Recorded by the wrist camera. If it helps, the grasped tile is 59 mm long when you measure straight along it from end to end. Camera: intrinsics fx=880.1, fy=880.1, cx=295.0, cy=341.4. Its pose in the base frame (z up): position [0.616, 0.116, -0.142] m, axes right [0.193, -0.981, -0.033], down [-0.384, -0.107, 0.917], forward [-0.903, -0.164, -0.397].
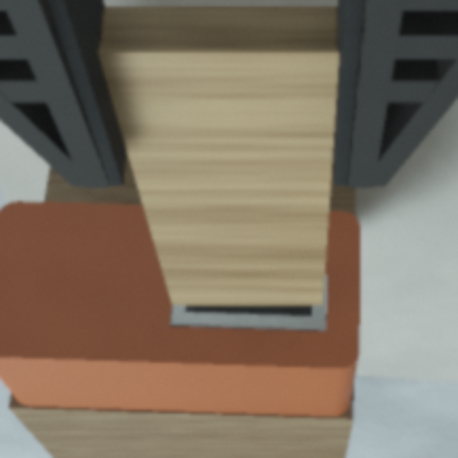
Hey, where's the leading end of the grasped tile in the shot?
(248, 288)
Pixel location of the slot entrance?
(249, 298)
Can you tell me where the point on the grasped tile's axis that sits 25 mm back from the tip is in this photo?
(238, 205)
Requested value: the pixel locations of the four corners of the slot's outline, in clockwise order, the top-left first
(188, 281), (312, 285), (311, 315), (185, 311)
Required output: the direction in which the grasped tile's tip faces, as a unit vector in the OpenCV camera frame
[0.00, 0.40, 0.92]
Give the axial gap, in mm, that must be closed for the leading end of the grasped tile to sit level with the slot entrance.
27.0 mm
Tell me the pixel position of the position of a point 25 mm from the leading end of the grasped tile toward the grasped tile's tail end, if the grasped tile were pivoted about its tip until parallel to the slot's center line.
(239, 205)
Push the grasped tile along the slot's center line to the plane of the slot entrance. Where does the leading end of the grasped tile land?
(254, 352)
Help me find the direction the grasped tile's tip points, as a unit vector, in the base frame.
[-0.98, -0.19, 0.00]
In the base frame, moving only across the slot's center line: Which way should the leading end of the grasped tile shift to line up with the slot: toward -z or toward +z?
-z
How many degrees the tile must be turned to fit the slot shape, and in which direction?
1.9° clockwise
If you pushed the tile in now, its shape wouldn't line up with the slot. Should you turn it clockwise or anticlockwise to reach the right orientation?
Turn it clockwise.
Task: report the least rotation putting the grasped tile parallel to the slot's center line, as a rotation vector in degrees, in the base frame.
[0, 0, 0]
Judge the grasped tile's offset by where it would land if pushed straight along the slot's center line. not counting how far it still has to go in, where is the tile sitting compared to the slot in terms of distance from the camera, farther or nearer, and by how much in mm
nearer, 11.6 mm
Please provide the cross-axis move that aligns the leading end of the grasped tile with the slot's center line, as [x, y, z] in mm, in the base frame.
[-0.3, 1.5, -11.5]
